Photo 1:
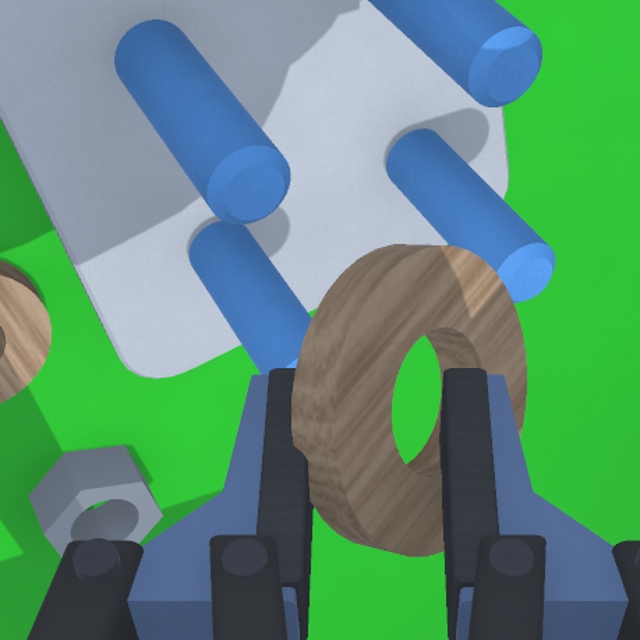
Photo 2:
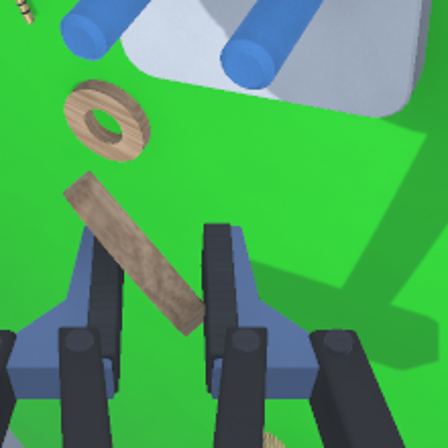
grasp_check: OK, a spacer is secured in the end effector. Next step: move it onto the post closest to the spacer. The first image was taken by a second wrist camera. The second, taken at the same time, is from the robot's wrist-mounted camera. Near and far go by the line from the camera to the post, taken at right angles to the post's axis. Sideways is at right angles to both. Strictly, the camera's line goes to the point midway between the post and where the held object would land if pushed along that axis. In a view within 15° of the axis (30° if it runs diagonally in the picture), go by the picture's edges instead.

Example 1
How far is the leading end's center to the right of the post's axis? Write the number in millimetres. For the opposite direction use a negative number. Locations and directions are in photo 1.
-1.2
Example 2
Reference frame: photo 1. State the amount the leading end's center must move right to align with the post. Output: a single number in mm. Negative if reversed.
1.2
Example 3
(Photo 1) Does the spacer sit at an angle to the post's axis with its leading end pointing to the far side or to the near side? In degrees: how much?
10.4 deg to the far side
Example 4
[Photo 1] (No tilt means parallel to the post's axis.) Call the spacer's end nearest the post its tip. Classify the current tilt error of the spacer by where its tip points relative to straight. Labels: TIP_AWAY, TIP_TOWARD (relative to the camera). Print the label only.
TIP_AWAY
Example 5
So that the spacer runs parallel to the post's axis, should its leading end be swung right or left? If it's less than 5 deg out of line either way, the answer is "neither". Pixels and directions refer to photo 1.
Right
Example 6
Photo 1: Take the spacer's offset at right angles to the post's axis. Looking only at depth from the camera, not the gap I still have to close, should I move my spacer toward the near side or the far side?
Toward the far side.
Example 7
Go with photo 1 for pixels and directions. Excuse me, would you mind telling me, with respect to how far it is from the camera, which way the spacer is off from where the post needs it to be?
Too near the camera
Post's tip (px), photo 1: [254, 192]
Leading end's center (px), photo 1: [396, 396]
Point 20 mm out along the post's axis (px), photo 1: [310, 266]
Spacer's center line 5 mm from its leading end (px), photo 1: [428, 401]
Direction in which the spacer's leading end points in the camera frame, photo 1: [-0.76, -0.12, 0.64]
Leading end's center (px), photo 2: [151, 242]
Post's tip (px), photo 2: [243, 70]
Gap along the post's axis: 51.2 mm
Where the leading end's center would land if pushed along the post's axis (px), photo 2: [253, 84]
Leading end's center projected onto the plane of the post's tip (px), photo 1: [235, 180]
